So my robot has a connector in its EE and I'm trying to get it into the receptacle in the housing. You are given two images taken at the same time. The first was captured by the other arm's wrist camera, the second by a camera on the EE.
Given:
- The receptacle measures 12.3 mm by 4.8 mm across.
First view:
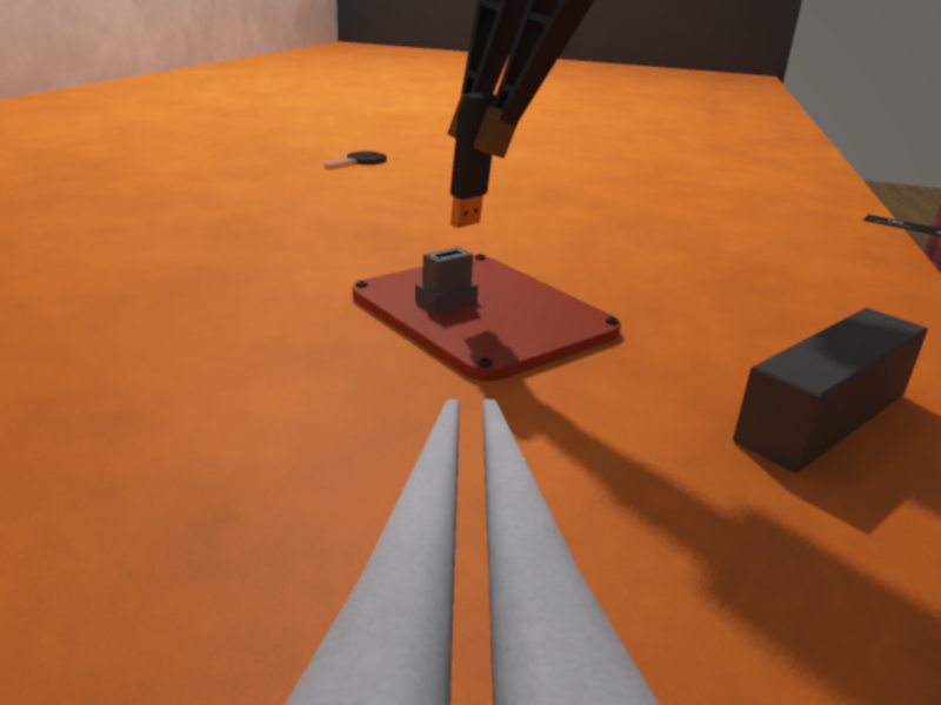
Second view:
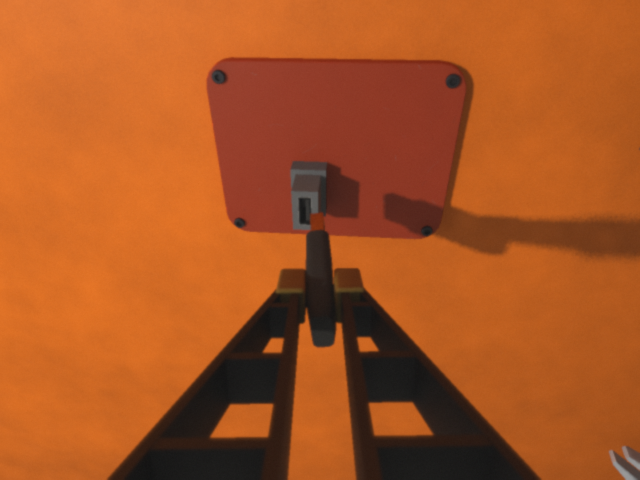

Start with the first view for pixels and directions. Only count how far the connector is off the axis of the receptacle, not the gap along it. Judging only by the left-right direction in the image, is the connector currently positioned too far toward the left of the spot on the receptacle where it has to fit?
No

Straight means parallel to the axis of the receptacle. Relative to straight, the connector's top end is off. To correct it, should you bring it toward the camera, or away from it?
away

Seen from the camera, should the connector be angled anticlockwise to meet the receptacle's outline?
No

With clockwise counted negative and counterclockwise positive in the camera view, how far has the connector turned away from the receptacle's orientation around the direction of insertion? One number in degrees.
+6°

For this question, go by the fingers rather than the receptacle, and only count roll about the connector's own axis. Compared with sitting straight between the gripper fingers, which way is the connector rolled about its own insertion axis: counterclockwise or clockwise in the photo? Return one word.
counterclockwise

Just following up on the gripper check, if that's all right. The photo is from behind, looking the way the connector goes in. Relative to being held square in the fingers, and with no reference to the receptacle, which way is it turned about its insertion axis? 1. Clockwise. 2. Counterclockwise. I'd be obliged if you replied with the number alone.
2

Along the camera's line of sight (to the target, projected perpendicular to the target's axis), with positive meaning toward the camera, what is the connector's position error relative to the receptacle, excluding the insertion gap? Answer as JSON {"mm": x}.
{"mm": 3}

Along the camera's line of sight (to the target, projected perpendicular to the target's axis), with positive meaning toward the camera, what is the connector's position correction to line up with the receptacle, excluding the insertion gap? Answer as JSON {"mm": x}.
{"mm": -3}

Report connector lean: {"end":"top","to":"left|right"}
{"end":"top","to":"right"}
